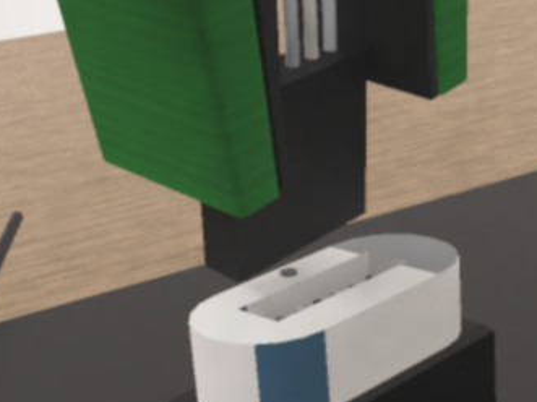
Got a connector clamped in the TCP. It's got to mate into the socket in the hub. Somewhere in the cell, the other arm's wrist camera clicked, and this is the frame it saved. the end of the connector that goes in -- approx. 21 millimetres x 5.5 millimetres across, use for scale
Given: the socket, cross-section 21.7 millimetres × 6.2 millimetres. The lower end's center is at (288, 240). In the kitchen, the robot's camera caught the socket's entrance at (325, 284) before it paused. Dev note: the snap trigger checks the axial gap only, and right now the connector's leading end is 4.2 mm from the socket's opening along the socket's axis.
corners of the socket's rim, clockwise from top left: (237, 309), (368, 251), (407, 261), (277, 321)
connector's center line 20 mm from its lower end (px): (283, 79)
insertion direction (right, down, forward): [0.06, 0.93, 0.36]
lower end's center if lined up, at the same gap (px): (323, 249)

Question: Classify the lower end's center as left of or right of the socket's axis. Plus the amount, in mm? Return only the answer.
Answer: left, 3.9 mm

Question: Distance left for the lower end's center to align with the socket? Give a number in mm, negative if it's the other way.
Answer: -3.9

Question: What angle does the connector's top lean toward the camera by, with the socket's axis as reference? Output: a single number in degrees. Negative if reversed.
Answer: 11

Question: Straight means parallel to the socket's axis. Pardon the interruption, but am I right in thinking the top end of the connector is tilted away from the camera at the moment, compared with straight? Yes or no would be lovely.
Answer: No

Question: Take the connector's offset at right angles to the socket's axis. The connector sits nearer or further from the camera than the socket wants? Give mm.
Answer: Further, 4.1 mm.
